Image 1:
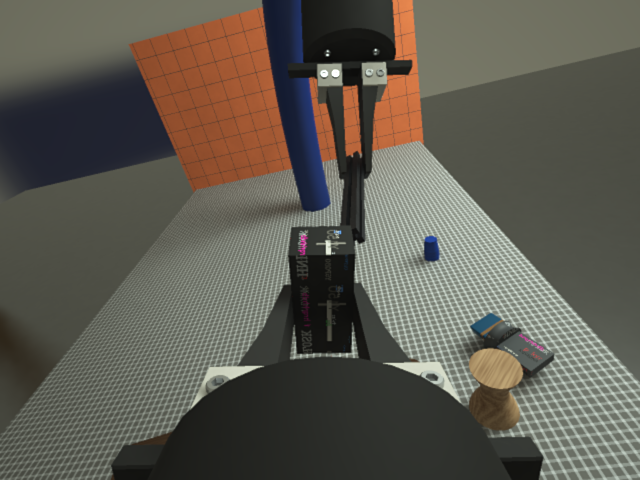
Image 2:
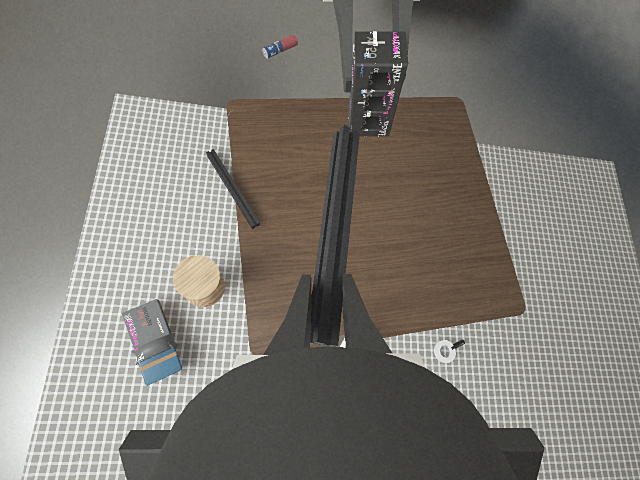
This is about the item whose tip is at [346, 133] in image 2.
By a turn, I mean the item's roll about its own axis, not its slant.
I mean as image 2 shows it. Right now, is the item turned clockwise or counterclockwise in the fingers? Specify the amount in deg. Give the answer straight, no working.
Clockwise, 31°
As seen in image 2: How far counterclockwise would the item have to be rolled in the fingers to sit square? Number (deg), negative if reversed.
+31
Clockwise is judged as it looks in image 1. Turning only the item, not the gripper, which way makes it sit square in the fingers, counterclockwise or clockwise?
Clockwise
